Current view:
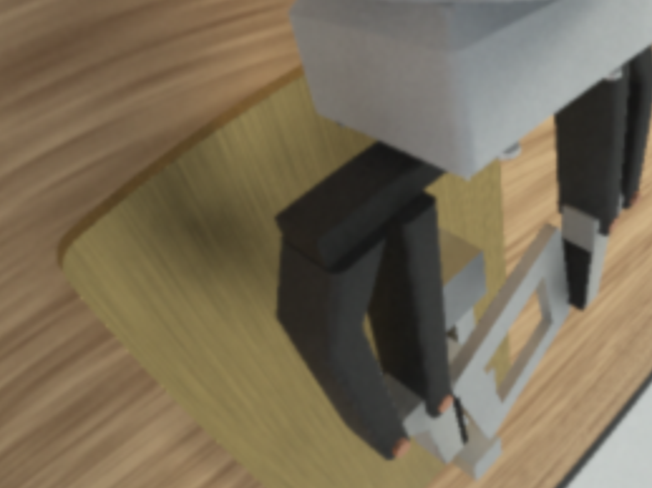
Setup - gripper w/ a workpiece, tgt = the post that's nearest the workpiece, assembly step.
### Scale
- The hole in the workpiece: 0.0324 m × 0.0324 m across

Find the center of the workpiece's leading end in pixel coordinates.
[510, 337]
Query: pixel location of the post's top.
[463, 292]
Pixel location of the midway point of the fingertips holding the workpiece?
[514, 362]
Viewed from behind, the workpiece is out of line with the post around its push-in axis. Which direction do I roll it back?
Clockwise
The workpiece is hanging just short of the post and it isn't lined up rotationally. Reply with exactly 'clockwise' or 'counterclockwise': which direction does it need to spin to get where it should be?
clockwise
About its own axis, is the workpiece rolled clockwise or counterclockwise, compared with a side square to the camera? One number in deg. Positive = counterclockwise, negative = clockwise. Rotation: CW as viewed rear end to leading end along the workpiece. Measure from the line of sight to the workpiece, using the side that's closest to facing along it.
-16.8
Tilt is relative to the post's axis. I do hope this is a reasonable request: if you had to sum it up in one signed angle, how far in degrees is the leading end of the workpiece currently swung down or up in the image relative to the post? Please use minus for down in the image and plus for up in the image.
-4.8°
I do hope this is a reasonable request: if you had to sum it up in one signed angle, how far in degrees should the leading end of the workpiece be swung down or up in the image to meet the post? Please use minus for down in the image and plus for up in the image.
+4.8°
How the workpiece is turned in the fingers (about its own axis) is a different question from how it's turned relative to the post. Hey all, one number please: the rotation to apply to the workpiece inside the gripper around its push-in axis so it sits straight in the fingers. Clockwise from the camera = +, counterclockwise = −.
13.0°
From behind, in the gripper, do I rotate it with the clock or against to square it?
with
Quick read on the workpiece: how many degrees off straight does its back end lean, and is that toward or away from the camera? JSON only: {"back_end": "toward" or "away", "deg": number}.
{"back_end": "away", "deg": 2.7}
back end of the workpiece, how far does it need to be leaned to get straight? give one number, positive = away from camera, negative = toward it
-2.7°
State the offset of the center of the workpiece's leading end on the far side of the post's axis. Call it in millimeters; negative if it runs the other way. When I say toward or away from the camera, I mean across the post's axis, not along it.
+5
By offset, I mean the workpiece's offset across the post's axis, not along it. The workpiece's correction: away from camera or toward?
Toward the camera.
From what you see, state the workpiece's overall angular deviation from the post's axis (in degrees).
5.6
